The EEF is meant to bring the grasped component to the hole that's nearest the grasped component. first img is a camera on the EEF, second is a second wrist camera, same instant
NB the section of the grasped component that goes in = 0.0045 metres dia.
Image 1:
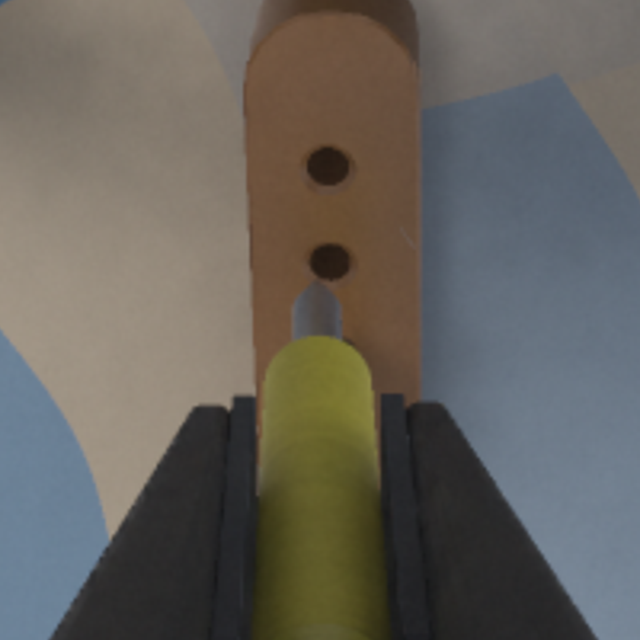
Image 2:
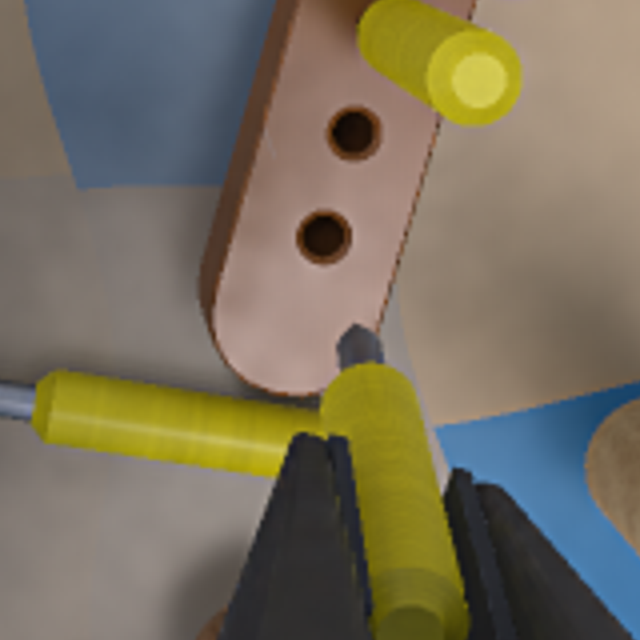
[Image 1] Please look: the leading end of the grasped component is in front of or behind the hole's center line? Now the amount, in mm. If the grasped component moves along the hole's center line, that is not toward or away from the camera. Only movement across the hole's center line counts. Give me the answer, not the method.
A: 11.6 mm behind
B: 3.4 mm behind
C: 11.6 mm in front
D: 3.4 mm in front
D

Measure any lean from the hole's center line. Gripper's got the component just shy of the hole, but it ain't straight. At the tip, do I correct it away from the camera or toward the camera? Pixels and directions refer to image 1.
Toward

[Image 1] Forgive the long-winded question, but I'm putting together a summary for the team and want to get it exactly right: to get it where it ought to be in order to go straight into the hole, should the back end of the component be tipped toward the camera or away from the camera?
Away

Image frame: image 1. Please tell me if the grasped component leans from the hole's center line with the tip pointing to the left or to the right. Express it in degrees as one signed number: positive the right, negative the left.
-2

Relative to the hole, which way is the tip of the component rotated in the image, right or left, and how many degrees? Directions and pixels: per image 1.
Left, 2 degrees
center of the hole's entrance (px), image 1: (327, 170)
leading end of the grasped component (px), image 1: (316, 282)
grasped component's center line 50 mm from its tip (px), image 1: (320, 566)
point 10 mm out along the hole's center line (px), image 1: (324, 211)
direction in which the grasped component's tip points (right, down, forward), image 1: [-0.01, -0.21, 0.98]
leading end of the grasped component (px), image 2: (354, 325)
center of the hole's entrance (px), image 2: (324, 237)
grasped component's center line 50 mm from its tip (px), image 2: (393, 541)
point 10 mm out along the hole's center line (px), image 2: (336, 254)
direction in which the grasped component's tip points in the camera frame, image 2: [-0.05, -0.27, 0.96]
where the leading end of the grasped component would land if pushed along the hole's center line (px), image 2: (314, 265)
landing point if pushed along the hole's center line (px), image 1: (328, 142)
